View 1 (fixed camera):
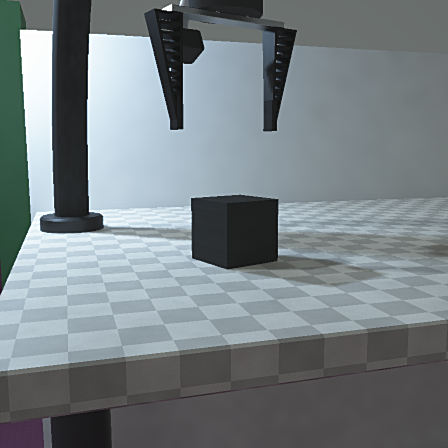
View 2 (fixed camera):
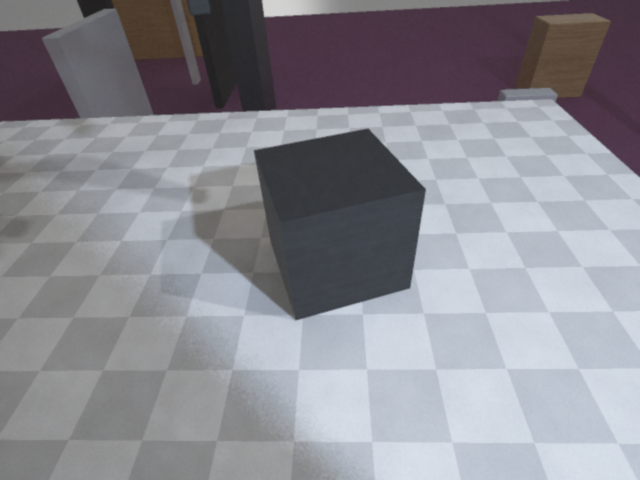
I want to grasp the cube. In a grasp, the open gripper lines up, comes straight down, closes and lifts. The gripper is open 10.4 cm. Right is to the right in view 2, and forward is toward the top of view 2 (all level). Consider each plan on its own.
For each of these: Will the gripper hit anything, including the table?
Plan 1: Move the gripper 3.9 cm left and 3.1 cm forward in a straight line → No.
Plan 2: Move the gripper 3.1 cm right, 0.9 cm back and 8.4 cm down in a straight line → Yes.
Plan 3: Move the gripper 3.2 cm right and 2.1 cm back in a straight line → No.
